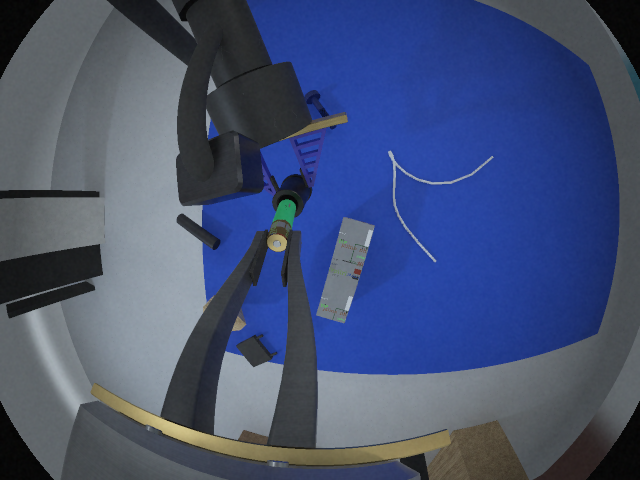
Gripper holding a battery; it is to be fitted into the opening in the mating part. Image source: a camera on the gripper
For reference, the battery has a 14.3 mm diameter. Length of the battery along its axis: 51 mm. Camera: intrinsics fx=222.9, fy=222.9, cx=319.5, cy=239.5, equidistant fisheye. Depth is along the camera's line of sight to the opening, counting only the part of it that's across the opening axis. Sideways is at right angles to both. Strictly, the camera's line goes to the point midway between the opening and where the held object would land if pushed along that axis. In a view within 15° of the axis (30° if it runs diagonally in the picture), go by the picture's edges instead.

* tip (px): [287, 207]
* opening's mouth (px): [287, 204]
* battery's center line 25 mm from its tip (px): [282, 222]
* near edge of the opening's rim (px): [291, 197]
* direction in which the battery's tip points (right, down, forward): [0.00, -0.56, 0.83]
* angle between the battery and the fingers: 0.0°
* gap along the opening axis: 3.5 mm
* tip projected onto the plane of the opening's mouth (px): [288, 205]
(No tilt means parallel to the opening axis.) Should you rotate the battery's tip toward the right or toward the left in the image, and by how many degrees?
Toward the right, 6.1°
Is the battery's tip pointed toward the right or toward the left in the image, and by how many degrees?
Toward the left, 6.1°
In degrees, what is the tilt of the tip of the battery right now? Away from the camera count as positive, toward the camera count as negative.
+5.4°
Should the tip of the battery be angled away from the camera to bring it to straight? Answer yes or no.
no
